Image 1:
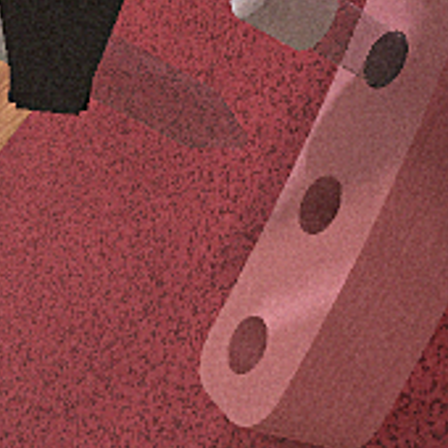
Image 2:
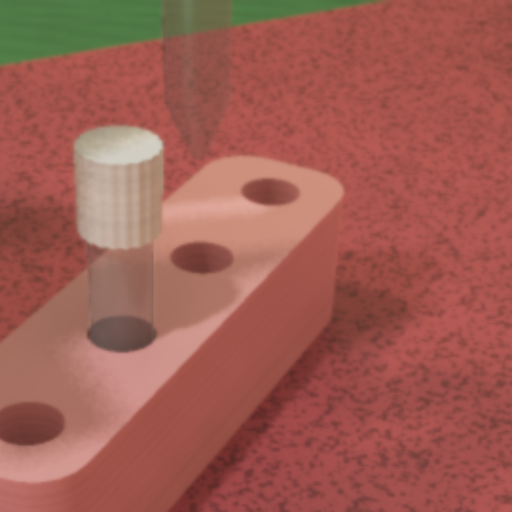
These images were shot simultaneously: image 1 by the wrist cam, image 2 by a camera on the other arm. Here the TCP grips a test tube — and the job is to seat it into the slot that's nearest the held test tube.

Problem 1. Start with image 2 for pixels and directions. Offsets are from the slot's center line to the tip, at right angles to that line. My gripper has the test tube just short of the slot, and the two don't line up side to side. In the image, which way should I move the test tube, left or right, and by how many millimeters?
Right, 1.2 mm

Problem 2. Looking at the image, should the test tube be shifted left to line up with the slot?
No

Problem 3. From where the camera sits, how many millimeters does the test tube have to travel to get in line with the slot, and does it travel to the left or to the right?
1.2 mm, to the right

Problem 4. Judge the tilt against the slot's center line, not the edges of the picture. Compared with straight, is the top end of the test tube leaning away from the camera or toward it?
Toward

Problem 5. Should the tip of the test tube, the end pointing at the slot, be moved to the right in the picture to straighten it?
No

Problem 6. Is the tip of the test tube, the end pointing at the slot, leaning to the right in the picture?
Yes

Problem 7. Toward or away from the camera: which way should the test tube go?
Away from the camera
